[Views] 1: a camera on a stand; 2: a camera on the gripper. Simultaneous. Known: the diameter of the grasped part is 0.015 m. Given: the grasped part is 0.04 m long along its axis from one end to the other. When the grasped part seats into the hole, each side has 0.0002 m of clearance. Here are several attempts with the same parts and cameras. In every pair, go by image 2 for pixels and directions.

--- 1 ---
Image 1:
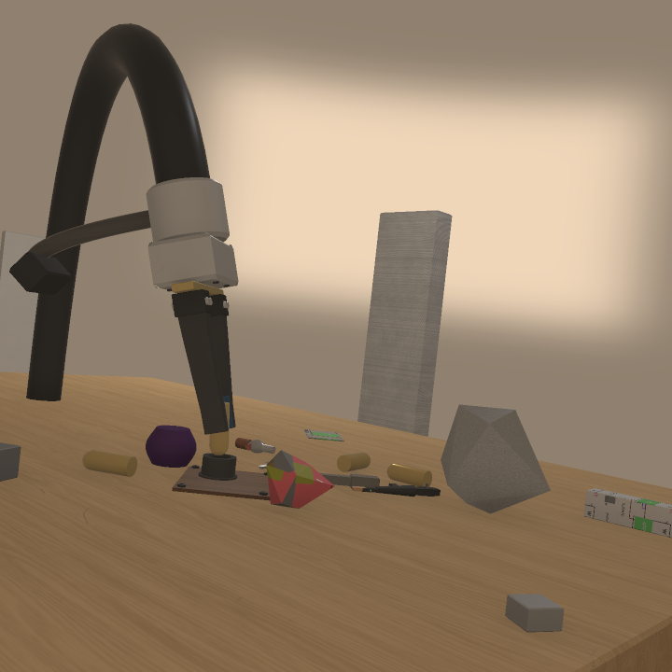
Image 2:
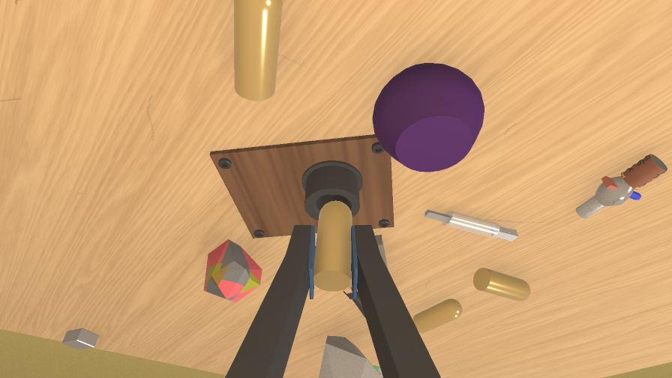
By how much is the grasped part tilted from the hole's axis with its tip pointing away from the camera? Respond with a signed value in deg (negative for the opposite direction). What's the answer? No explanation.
5
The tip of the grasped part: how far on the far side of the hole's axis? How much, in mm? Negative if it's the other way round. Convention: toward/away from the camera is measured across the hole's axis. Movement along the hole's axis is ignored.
-1.3
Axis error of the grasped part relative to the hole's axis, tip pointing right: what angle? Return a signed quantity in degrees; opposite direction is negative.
3
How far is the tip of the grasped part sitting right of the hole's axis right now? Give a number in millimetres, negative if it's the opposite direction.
1.9
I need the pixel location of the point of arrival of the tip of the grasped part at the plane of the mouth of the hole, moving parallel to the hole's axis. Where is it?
(336, 204)
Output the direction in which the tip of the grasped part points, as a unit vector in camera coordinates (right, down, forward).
[0.05, -0.70, 0.71]

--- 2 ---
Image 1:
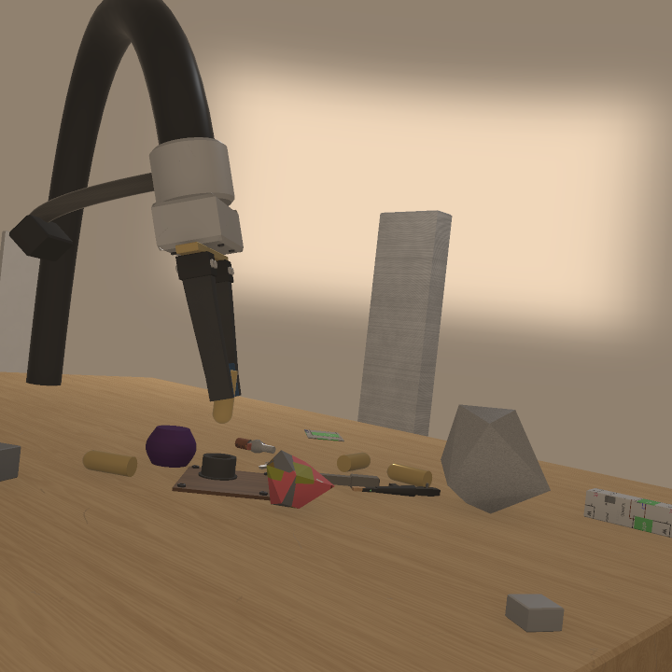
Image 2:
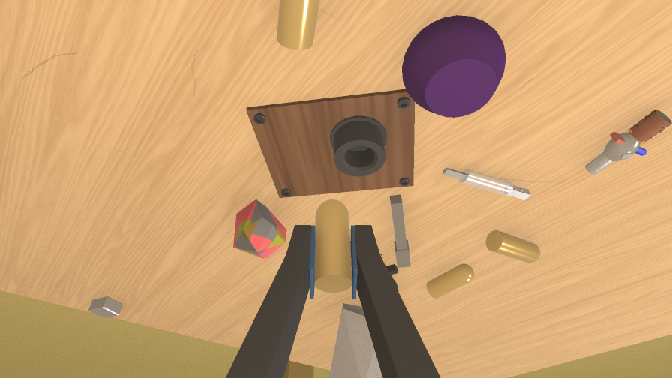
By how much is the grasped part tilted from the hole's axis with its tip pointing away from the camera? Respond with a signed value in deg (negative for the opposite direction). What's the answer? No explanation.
-1
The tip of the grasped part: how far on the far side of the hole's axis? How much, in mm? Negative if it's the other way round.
0.9
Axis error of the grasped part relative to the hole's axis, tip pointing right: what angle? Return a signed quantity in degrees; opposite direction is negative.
-1
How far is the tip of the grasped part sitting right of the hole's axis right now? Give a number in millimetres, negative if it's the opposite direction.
-13.8
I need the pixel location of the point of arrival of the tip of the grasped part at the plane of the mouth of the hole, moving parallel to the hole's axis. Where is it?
(332, 161)
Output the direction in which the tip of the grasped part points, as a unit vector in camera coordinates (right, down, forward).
[-0.02, -0.76, 0.65]

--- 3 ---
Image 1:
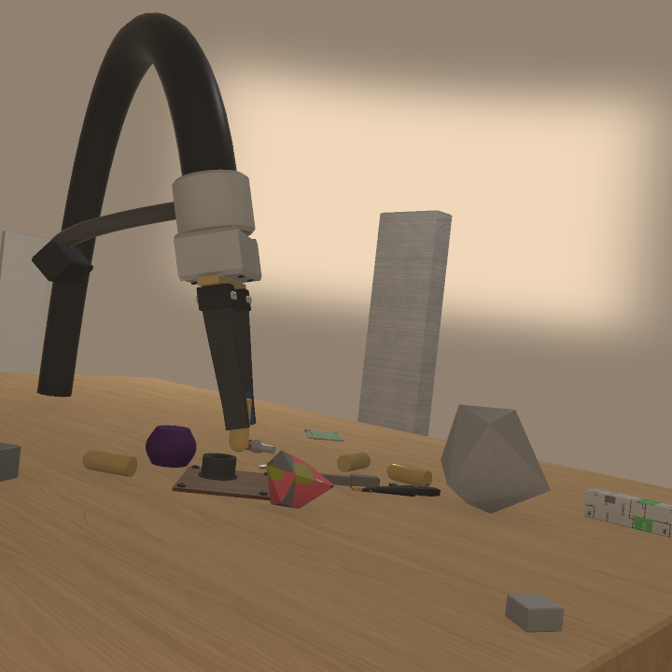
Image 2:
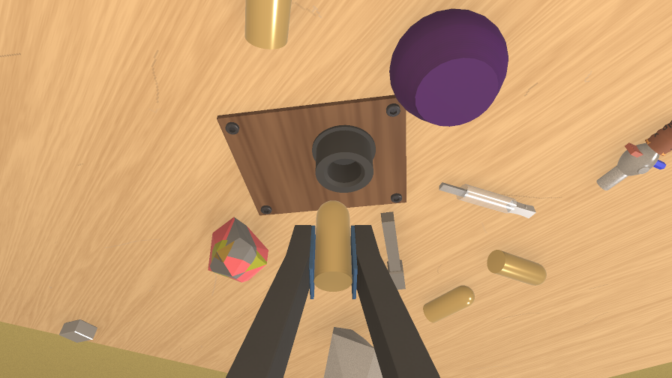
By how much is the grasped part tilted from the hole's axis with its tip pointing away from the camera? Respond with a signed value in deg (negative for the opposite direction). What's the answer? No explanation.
2
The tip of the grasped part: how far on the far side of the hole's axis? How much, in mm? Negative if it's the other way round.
14.6
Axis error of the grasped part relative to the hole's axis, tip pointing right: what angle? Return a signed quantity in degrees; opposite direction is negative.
0
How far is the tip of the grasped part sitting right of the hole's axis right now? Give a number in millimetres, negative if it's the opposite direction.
-5.4
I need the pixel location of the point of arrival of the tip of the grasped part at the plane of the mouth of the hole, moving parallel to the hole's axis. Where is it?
(333, 195)
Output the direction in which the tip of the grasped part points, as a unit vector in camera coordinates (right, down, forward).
[0.00, -0.71, 0.70]

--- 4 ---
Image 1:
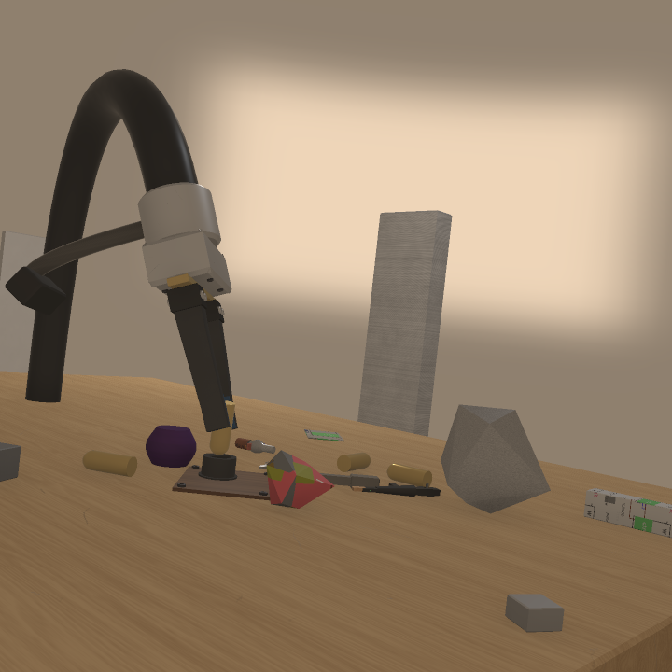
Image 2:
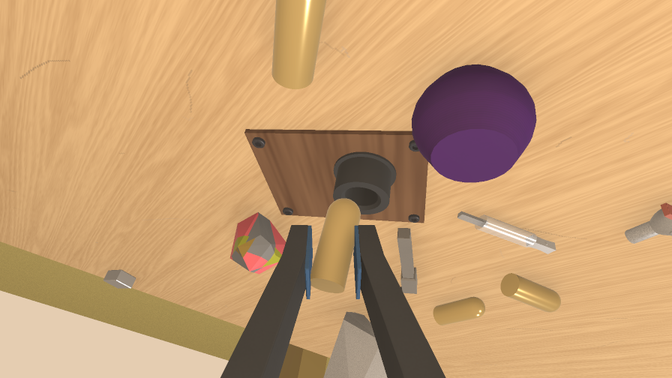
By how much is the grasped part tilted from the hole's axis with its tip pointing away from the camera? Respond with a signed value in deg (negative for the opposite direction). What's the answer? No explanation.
-3
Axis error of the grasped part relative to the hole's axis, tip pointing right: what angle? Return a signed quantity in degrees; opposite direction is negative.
4
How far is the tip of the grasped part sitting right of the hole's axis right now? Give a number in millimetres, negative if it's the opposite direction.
-6.0
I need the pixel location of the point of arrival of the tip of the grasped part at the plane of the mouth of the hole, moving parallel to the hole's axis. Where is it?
(347, 197)
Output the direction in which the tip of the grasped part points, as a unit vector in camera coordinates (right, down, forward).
[0.23, -0.82, 0.53]
